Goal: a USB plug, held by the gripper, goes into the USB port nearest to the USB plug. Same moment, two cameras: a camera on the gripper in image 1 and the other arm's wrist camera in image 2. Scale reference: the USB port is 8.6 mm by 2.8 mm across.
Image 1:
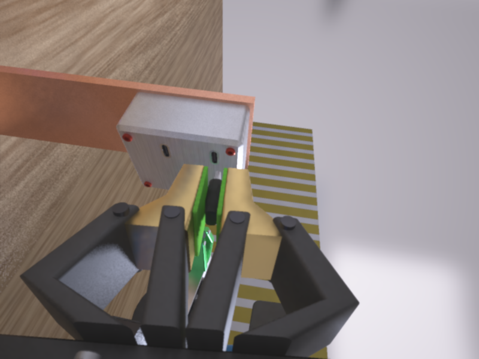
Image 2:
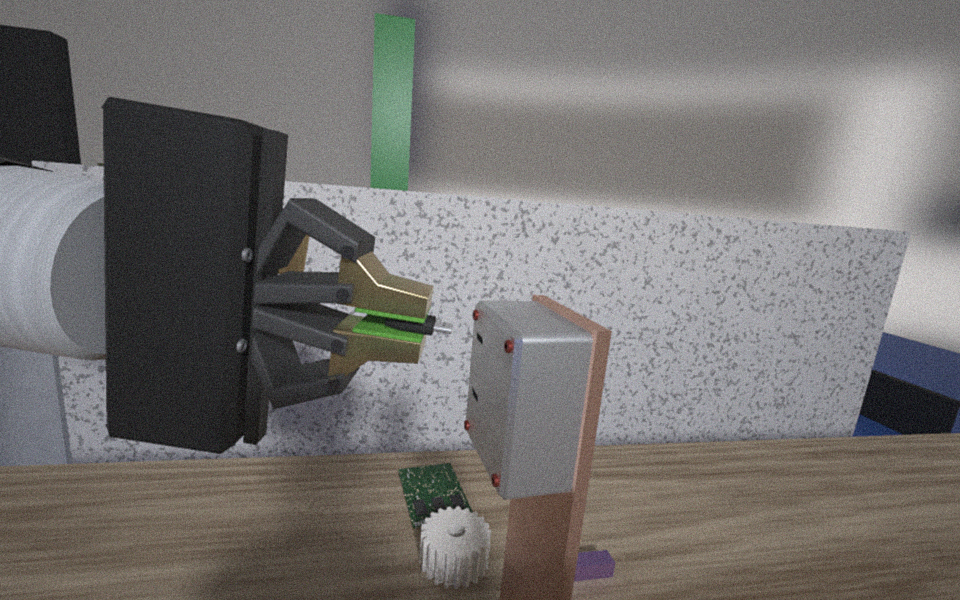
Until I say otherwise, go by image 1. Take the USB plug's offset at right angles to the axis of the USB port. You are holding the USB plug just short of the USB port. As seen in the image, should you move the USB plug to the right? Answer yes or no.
No
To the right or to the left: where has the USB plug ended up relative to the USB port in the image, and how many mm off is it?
To the right, 4.0 mm
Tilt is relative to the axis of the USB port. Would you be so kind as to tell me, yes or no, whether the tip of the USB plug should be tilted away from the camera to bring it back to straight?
No
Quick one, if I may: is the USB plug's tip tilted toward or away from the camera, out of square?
Away
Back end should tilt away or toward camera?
away
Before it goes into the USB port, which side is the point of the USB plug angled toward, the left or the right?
It's angled toward the left.
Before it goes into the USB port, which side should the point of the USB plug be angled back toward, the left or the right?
It should be angled back toward the right.
